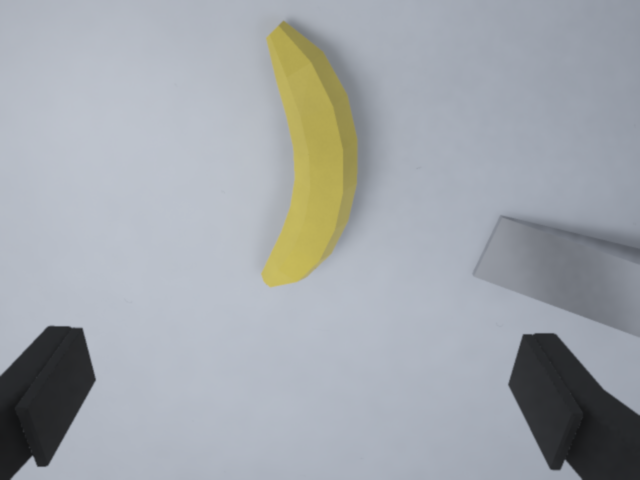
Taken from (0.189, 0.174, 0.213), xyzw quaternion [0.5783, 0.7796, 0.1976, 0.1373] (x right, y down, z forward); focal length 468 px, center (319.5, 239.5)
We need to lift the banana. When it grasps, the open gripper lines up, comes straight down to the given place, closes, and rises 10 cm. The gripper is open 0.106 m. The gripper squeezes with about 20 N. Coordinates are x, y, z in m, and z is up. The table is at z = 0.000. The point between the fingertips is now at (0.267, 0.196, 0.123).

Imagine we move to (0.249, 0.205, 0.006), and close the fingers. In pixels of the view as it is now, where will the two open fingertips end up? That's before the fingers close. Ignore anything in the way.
(222, 153) and (454, 159)

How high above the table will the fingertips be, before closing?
0.006 m

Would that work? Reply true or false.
true

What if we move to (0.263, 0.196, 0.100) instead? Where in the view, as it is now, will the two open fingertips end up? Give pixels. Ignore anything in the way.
(124, 289) and (490, 296)

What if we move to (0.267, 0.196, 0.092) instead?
(133, 285) and (477, 291)
